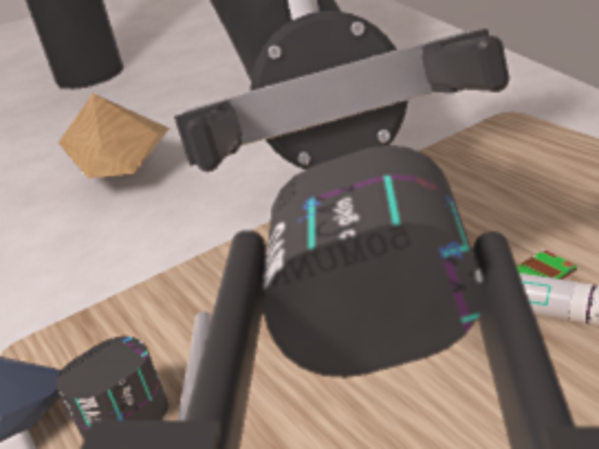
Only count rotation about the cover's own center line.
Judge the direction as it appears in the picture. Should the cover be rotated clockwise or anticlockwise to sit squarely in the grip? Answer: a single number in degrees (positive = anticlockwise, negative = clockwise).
-19
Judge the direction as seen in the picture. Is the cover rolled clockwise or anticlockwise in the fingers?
anticlockwise
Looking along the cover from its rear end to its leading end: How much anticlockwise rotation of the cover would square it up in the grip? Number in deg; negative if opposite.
-19
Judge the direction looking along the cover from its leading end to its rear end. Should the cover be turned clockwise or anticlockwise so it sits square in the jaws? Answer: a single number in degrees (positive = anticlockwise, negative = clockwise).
19
